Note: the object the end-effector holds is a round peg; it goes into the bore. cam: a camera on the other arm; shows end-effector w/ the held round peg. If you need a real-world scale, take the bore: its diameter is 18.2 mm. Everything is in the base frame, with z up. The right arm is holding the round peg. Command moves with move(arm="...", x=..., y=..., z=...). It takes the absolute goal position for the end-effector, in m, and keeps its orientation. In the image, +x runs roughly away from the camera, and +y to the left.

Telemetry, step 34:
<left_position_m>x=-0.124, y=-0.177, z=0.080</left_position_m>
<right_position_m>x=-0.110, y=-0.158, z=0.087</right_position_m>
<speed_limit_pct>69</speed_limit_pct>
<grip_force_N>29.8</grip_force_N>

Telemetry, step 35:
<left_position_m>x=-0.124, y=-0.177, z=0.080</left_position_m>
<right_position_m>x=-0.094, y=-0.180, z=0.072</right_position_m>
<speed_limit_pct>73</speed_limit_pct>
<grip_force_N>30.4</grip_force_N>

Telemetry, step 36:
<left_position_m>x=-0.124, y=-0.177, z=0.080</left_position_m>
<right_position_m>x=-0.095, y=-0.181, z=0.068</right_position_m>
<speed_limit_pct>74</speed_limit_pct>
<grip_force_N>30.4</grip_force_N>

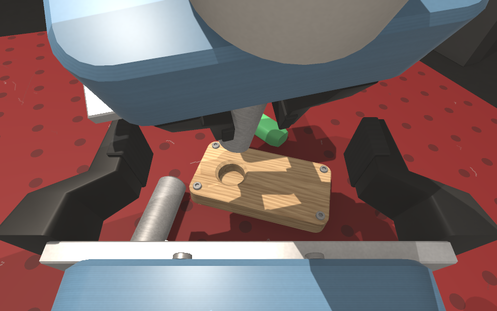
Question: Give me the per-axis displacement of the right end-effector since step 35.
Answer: x=-0.001, y=-0.001, z=-0.004

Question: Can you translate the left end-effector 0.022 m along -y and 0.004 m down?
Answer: move(arm="left", x=-0.124, y=-0.199, z=0.076)

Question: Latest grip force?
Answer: 30.4 N
